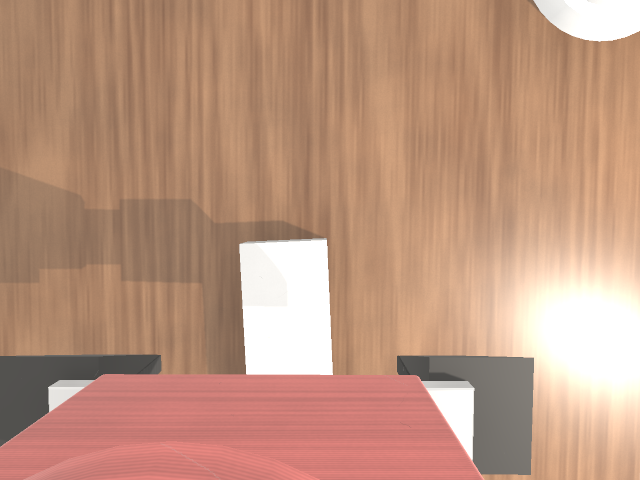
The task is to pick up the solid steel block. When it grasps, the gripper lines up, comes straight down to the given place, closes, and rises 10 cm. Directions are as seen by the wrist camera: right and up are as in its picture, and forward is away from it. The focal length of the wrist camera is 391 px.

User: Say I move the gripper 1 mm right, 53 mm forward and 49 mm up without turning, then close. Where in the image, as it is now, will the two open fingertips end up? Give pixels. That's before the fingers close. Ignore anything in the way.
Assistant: [202, 243] and [380, 244]

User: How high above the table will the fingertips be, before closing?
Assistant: 15 mm

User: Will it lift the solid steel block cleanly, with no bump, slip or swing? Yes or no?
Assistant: No
